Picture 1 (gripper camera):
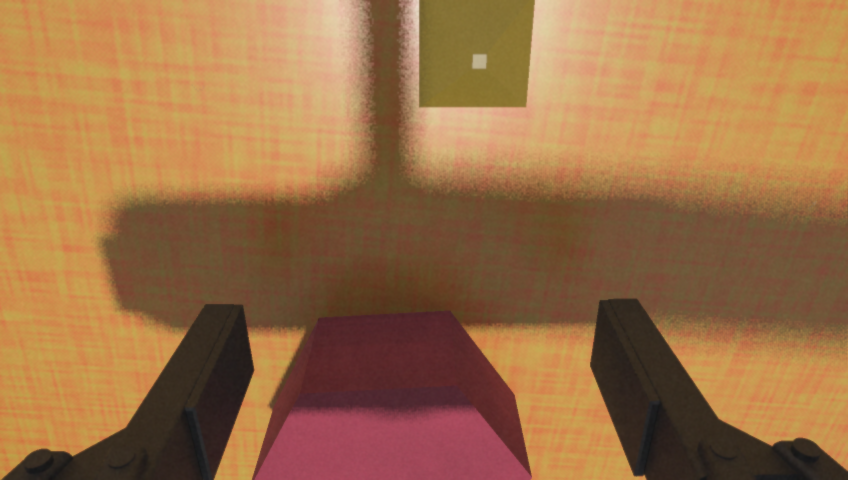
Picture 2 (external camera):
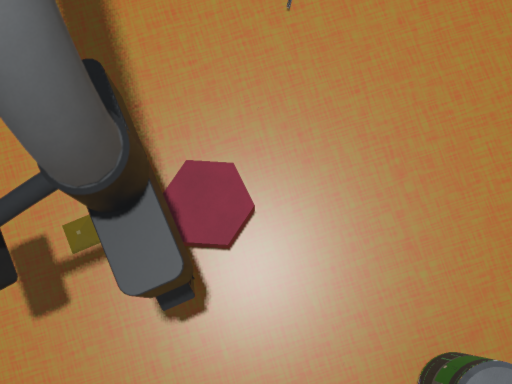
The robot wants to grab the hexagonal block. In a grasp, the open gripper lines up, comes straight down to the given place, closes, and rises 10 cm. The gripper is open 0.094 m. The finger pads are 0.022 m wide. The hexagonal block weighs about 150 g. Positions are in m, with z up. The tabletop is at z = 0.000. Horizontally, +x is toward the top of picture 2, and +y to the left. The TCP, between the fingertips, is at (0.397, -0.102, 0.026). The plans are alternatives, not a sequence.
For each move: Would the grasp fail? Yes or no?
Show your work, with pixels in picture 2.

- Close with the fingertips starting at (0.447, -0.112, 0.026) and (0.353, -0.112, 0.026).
Open fingertips: (166, 158) and (164, 263)
Their height above the table: 0.026 m
Way in: clear.
The fingers overlap it by 0.010 m from their tips.
They meet a corner or a slope.
That's too steep for friction to hold.
Answer: Yes

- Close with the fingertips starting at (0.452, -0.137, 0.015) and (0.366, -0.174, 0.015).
Open fingertips: (195, 155) and (236, 249)
Their height above the table: 0.015 m
Way in: clear.
The fingers overlap it by 0.020 m from their tips.
Width at the pads: 0.083 m
Once gripped, the pads press on it head-on.
Weight: about 150 g
Center of mass: (208, 204), 0.007 m horizontally from the middle of where it's gripped
The pads can hold that.
Answer: No

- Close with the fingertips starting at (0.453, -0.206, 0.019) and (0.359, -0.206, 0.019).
Open fingertips: (271, 154) and (271, 257)
Their height above the table: 0.019 m
Way in: clear.
Between the pads: nothing. They close 0.004 m to the side of it.
Answer: Yes

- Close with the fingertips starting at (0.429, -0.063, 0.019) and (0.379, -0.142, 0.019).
Open fingertips: (113, 179) and (200, 234)
Their height above the table: 0.019 m
Way in: a finger hits the hexagonal block at (192, 242).
Answer: Yes

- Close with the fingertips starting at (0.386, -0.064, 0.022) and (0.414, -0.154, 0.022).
Open fingertips: (112, 226) and (213, 195)
Their height above the table: 0.022 m
Way in: a finger hits the hexagonal block at (216, 204).
Answer: Yes
